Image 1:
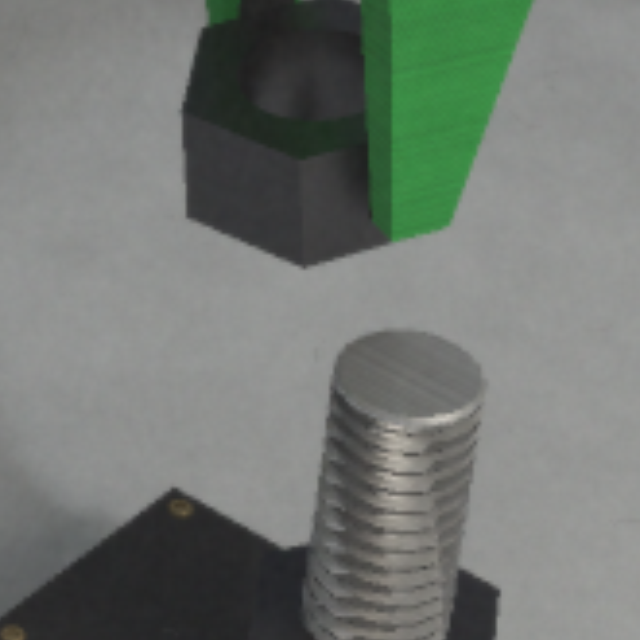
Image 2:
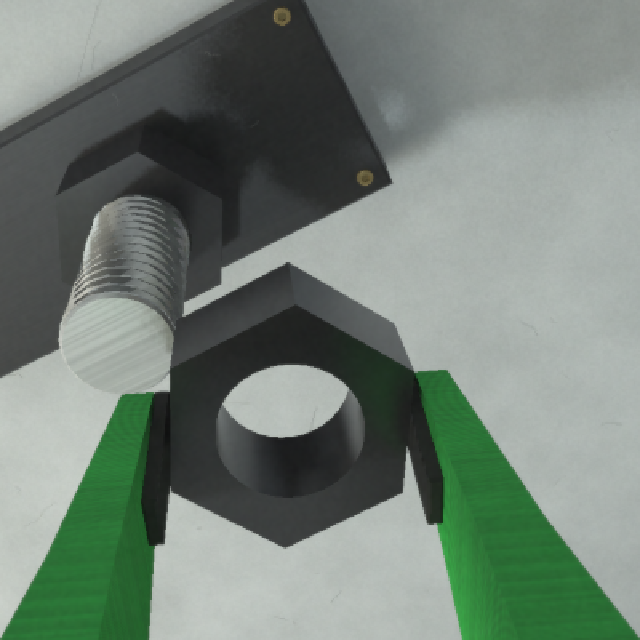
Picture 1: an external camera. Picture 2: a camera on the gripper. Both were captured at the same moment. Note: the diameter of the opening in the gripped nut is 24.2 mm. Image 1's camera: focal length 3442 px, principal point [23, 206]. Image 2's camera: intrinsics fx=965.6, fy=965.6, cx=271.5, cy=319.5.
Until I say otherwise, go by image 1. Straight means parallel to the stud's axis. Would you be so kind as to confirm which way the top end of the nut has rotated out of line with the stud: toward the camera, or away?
Toward
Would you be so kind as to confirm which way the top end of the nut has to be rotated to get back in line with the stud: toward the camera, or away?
Away
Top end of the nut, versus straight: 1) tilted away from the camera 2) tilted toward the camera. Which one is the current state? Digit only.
2
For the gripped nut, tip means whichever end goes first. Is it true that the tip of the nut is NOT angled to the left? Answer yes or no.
yes
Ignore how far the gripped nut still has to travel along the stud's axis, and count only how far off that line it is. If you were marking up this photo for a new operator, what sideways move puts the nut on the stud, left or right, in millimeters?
Right, 17.6 mm
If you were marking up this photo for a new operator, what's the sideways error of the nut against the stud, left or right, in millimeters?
Left, 17.6 mm
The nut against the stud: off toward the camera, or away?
away
